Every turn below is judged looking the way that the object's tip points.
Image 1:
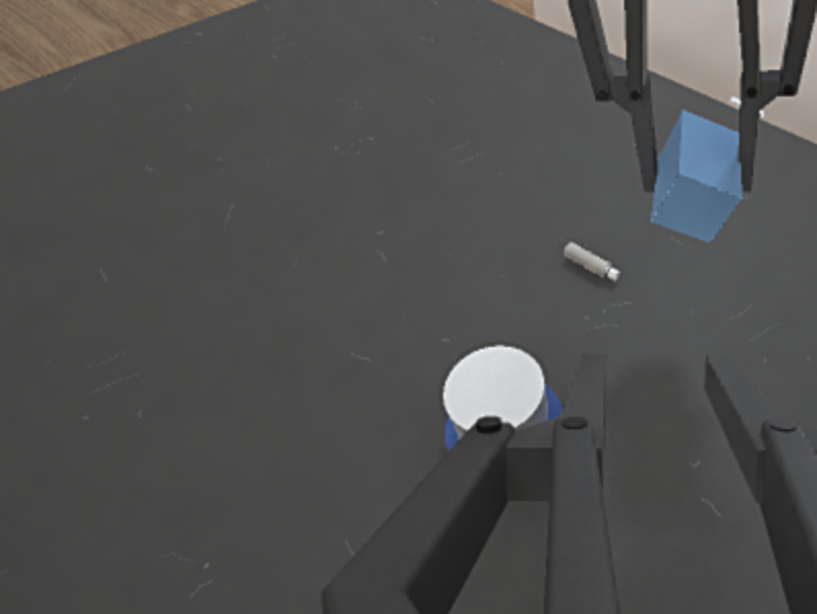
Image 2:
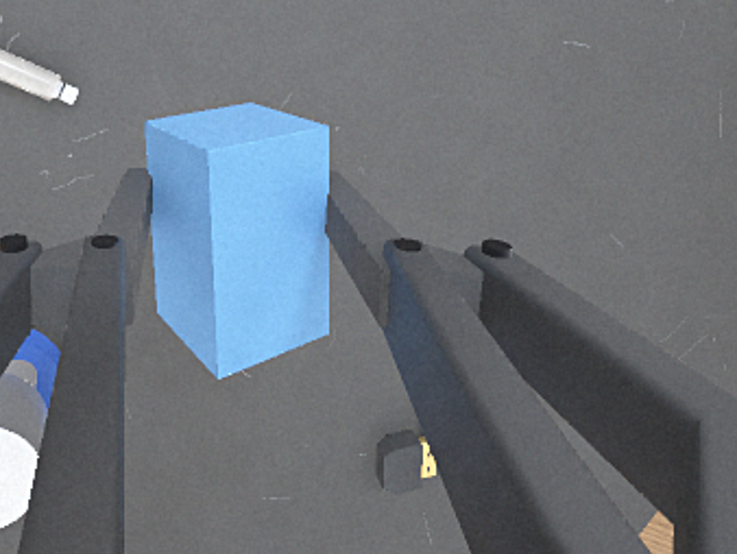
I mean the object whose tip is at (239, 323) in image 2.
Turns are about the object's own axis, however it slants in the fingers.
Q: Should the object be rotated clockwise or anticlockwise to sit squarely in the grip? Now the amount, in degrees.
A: clockwise, 28°
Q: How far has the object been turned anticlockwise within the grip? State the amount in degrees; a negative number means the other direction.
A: +28
